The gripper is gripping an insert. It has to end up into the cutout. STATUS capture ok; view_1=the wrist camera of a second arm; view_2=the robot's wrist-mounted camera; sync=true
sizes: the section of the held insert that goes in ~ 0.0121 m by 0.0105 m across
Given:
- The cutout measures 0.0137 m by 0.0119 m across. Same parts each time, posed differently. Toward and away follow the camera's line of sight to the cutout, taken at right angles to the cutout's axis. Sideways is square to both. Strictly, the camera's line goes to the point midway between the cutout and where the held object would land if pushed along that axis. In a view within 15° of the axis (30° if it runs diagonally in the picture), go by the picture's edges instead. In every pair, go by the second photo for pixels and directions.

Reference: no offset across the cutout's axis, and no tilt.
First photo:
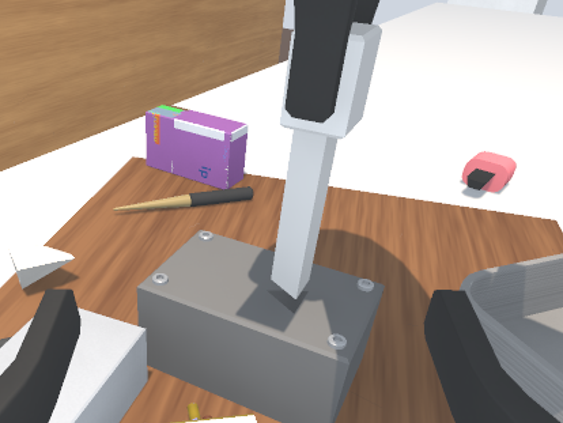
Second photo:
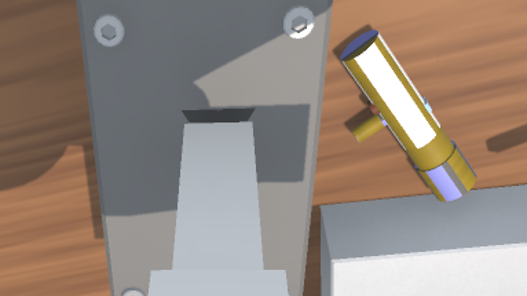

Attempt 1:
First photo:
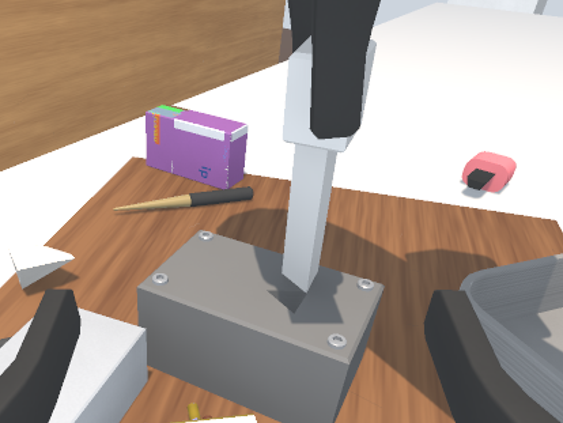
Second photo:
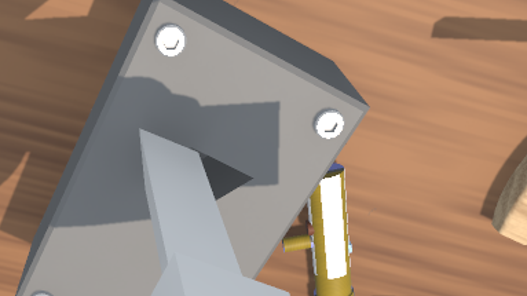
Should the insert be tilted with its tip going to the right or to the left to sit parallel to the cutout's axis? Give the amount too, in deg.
6 degrees right
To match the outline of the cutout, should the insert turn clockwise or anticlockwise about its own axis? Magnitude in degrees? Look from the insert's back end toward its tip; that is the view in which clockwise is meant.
2 degrees clockwise
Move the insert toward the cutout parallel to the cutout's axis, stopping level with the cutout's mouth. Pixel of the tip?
(160, 155)

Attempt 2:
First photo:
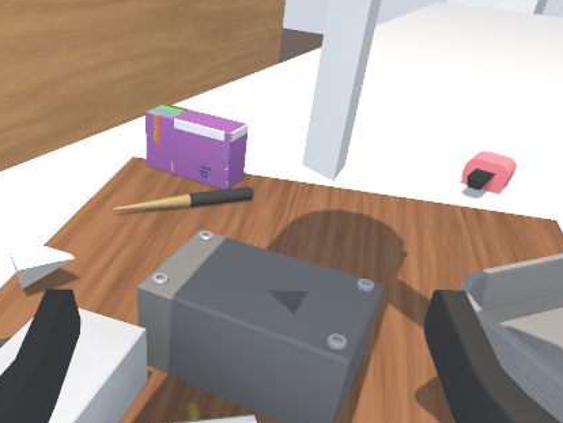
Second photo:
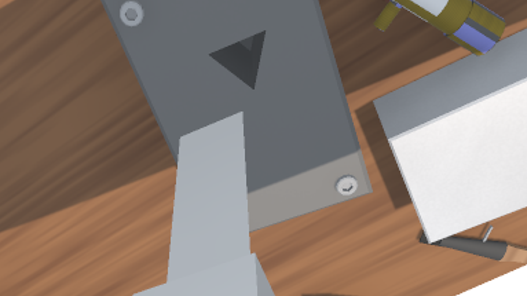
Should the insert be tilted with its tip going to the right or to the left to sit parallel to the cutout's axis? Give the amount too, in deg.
0 degrees
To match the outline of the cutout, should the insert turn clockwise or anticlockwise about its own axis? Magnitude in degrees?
2 degrees clockwise
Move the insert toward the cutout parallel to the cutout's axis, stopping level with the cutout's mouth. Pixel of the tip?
(218, 56)

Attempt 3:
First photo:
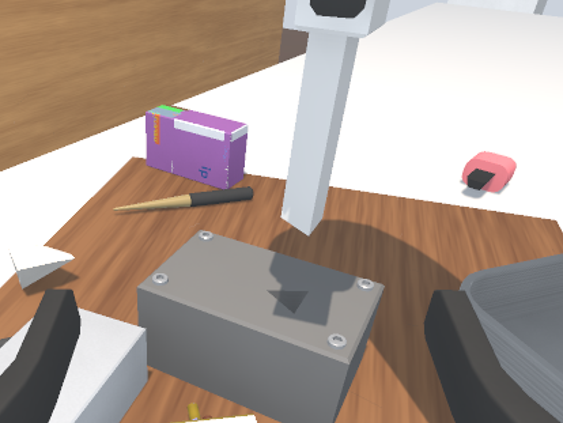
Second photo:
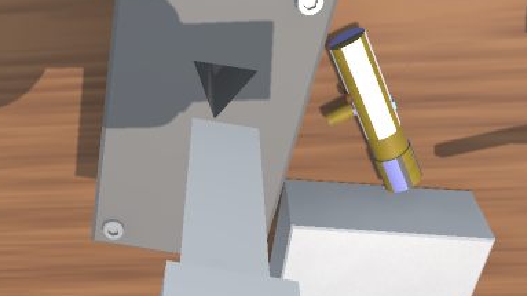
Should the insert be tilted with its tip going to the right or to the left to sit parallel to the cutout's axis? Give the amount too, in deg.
0 degrees
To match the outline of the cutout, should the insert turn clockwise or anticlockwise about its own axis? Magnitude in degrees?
0 degrees
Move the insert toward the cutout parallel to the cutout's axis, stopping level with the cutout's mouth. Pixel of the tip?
(221, 83)

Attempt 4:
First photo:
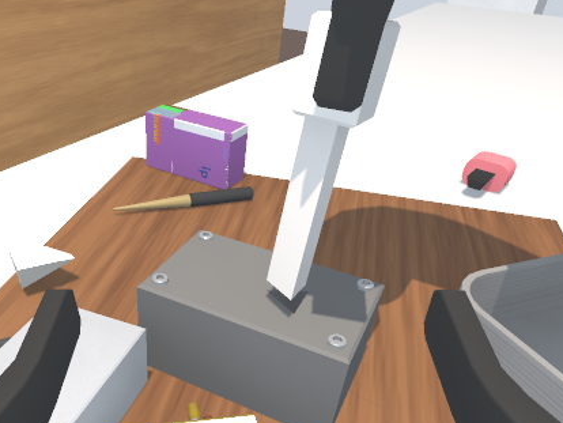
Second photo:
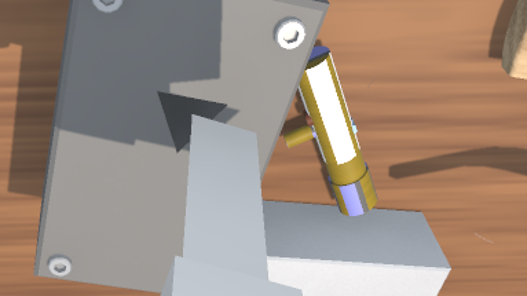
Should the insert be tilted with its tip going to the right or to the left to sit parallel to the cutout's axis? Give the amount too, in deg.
6 degrees left
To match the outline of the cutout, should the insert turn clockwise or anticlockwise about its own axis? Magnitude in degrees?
3 degrees anticlockwise
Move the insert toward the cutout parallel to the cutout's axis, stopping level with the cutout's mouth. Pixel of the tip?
(213, 121)

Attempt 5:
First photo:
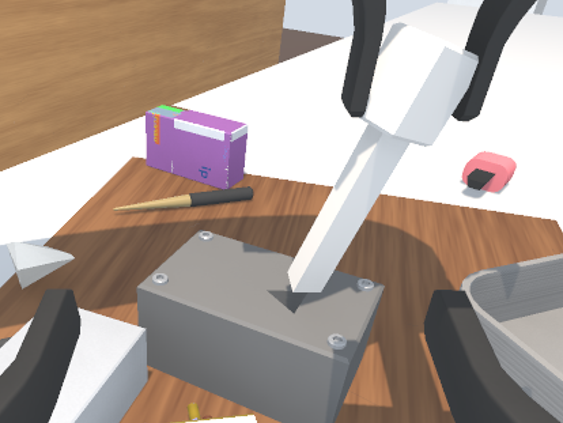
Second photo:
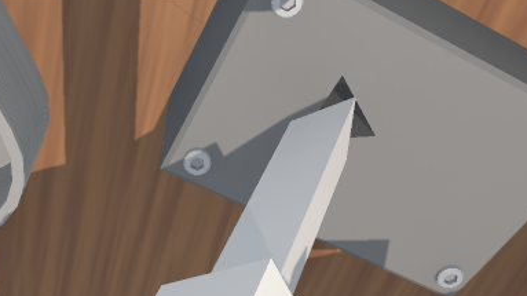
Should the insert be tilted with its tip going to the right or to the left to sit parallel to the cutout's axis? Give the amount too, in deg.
19 degrees left
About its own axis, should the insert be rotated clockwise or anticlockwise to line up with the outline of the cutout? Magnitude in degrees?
33 degrees anticlockwise
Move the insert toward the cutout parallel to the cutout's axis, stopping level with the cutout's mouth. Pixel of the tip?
(326, 112)
